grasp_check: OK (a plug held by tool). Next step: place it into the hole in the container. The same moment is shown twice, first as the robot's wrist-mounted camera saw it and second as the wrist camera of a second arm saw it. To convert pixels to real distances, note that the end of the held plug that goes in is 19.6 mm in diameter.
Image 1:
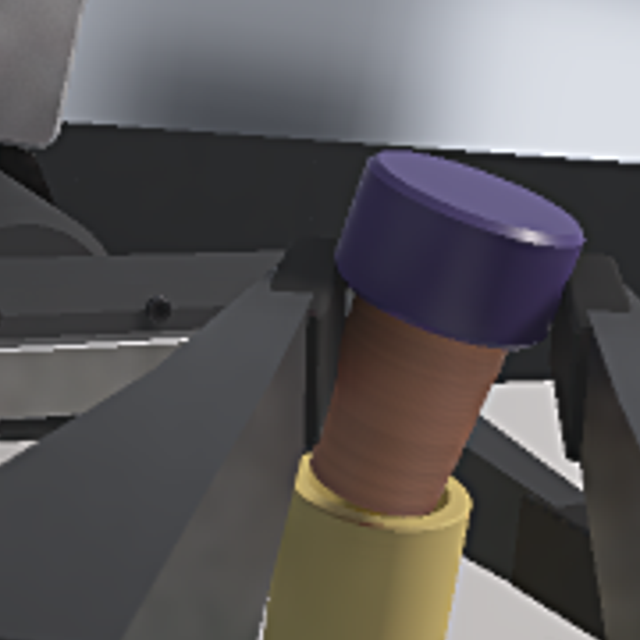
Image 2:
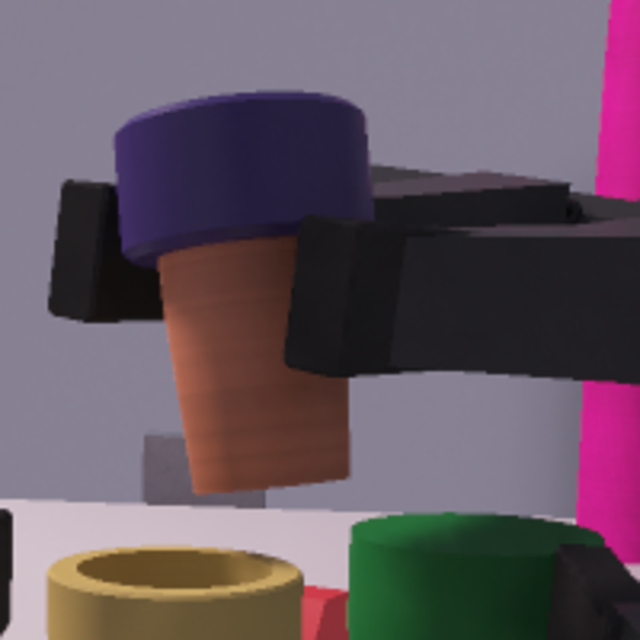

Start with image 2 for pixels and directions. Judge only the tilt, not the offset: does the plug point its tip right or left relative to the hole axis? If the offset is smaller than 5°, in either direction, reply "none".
Right

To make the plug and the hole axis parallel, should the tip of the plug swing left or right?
Left

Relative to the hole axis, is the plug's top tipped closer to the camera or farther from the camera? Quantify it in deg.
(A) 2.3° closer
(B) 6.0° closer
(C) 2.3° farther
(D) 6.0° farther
D

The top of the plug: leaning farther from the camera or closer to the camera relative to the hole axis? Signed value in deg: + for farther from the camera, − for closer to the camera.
6.0

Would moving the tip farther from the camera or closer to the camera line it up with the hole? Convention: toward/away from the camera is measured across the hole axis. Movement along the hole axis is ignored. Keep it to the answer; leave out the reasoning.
Closer

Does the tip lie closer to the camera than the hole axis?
No
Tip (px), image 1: (373, 481)
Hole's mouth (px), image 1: (378, 485)
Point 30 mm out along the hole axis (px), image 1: (415, 278)
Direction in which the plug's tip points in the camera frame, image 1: [-0.36, 0.92, 0.13]
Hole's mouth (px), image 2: (175, 568)
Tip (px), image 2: (272, 485)
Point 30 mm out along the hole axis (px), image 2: (181, 265)
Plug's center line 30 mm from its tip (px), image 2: (246, 207)
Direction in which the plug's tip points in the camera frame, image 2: [0.10, 1.00, 0.00]
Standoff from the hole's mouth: 7.0 mm
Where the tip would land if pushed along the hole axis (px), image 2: (271, 549)
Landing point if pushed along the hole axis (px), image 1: (365, 531)

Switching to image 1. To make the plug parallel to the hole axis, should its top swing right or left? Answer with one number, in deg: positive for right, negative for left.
-9.2

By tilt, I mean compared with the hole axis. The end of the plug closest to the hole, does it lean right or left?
It leans left.
